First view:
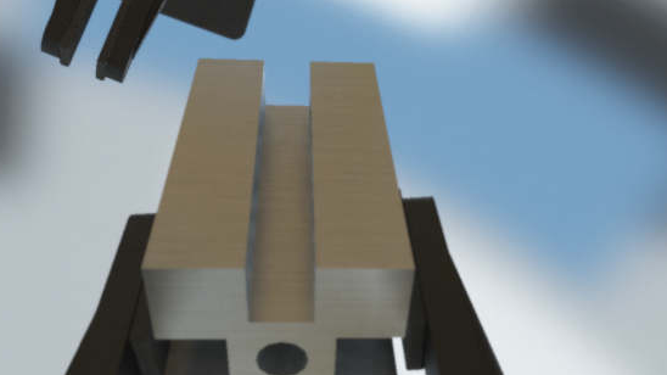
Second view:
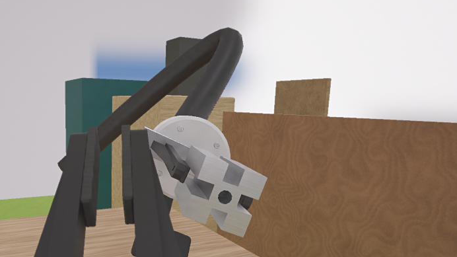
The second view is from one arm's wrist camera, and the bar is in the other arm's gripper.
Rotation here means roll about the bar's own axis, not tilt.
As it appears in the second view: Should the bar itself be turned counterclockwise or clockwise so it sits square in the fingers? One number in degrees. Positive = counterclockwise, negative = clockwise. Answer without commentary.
-5
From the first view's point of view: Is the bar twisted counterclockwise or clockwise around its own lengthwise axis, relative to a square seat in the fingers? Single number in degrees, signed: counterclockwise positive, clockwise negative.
-5
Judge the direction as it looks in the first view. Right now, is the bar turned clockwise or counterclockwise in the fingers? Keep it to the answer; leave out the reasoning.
clockwise
